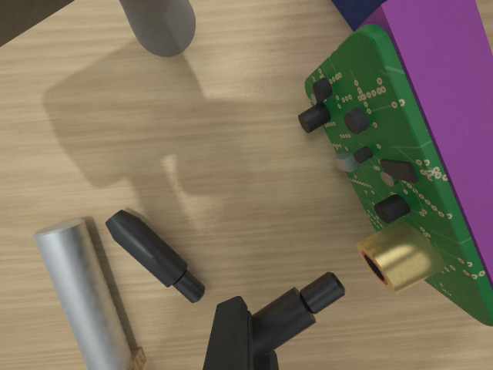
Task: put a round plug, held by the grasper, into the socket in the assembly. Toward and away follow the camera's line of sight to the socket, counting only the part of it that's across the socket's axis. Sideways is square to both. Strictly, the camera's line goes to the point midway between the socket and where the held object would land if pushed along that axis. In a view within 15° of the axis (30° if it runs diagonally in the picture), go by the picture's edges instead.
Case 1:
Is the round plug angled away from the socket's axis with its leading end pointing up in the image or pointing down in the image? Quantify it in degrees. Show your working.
Leading end at [339, 280]
30 mm back along its center line: [266, 329]
If it were straight, that would be at [262, 321]
The difference has a component of 9.2 px down in the image
At about 3.44 px/mm, that's 9.2 / 3.44 = 2.7 mm
Its back end leans asin(2.7 / 30) = 5° that way, so its leading end points up in the image
Final answer: 5° up
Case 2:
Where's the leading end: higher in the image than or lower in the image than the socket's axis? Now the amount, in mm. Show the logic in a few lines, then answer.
Leading end at [339, 280], socket at [373, 267]
Gap along the axis ≈ 11.7 mm
Pushed straight in, it lands at [370, 264]
Its miss has a component of 4.1 px up in the image
Scale that way ≈ 3.64 px/mm
Offset = 4.1 / 3.64 = 1.1 mm
Final answer: 1.1 mm higher
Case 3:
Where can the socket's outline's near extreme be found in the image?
[376, 266]
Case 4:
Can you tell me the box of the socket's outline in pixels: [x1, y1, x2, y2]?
[364, 254, 384, 280]
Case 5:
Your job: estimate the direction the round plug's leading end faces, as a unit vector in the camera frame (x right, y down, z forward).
[0.81, -0.58, -0.05]
